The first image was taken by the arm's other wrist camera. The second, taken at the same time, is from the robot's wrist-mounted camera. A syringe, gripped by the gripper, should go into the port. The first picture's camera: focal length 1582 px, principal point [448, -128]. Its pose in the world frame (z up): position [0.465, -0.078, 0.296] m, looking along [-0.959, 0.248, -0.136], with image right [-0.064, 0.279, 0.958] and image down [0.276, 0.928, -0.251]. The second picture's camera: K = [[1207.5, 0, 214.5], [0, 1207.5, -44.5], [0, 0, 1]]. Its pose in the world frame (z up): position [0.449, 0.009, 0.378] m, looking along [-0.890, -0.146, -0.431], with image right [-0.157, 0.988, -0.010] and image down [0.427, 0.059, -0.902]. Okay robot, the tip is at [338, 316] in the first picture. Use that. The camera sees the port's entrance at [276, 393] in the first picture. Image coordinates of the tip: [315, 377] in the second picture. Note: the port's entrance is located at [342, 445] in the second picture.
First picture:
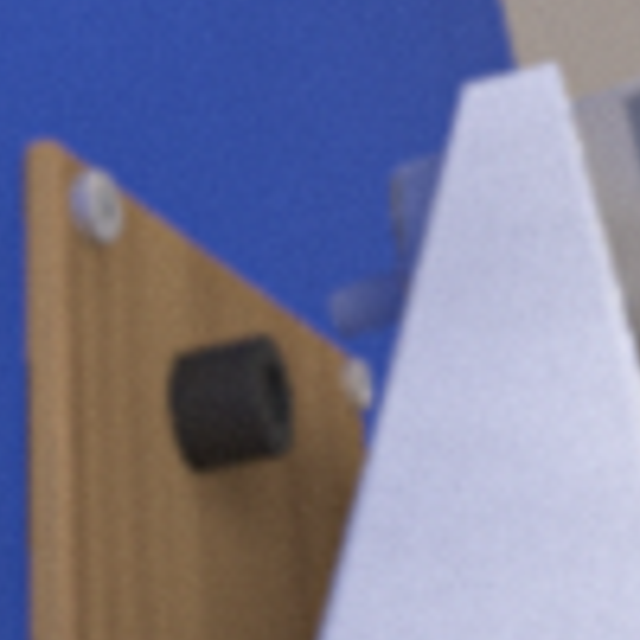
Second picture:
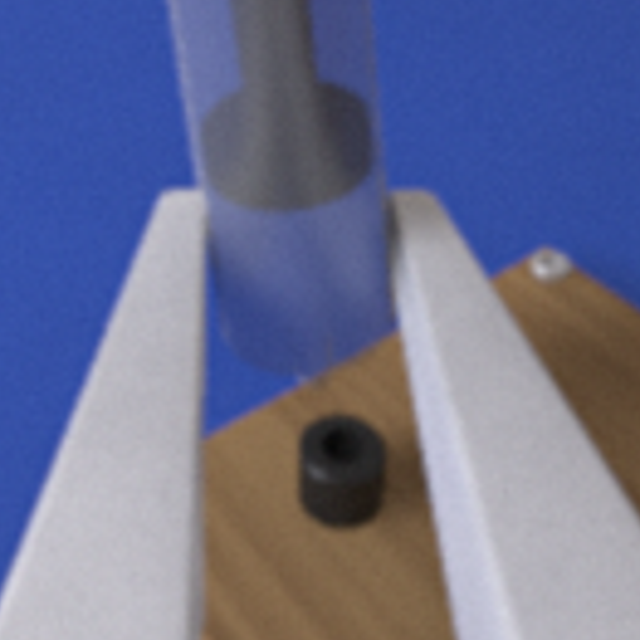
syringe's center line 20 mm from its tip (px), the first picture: [518, 251]
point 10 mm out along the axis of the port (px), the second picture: [345, 391]
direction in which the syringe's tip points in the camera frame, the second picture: [0.13, 0.91, 0.39]
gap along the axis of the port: 7 mm
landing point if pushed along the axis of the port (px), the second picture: [314, 416]
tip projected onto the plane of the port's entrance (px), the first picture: [271, 331]

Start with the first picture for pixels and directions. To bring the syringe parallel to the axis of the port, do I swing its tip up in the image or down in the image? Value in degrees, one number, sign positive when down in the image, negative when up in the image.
-7

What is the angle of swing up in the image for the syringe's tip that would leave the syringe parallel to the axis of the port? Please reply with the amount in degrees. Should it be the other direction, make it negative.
7

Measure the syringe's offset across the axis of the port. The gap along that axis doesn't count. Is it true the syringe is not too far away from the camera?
No

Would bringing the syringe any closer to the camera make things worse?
No

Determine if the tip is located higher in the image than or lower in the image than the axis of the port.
higher

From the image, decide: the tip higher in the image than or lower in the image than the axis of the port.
higher

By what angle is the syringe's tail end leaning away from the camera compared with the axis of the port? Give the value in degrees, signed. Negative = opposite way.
-3

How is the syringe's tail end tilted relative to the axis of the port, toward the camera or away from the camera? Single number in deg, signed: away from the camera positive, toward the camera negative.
-3

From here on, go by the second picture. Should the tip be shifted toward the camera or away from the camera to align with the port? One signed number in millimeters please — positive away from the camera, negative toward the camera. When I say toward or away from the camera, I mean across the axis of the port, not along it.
-5

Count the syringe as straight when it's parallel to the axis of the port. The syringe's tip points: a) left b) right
b
